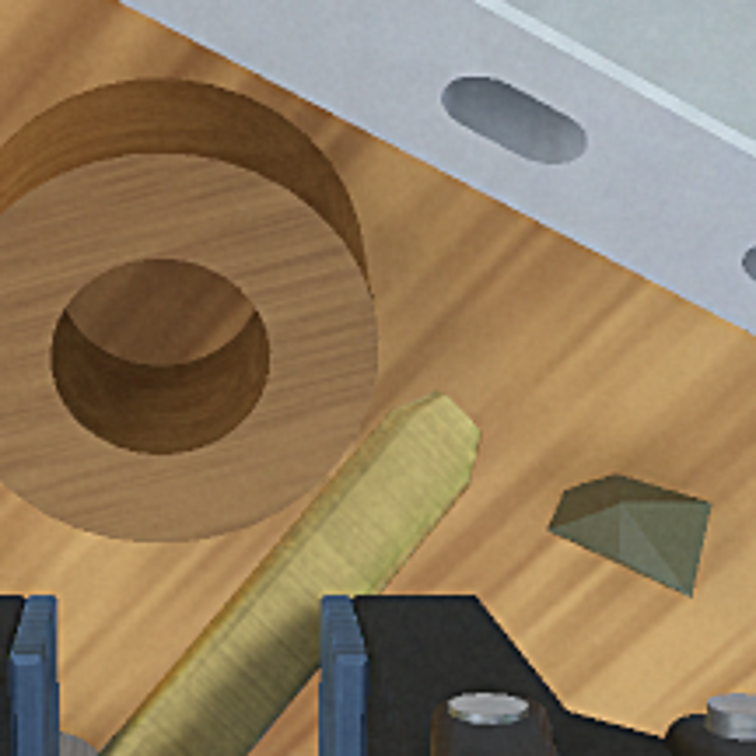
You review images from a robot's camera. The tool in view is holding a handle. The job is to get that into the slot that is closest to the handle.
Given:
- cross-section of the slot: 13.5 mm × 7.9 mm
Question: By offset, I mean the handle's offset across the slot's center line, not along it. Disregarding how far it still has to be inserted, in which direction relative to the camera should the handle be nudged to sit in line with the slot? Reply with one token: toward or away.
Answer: away
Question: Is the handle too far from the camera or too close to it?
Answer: Too close to the camera, by 2.3 mm.
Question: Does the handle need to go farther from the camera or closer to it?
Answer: Farther from the camera, by 2.3 mm.
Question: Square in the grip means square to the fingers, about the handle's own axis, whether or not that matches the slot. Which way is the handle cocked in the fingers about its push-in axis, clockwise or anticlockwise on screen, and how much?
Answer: clockwise, 25°
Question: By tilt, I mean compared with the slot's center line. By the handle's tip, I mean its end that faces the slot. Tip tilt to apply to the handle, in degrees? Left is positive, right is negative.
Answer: +22°
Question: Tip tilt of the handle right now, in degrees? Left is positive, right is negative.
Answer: -22°
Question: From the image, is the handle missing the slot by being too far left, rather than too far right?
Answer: No
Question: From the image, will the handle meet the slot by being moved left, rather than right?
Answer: Yes
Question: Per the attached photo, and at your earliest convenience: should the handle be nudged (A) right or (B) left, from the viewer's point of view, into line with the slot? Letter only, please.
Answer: B
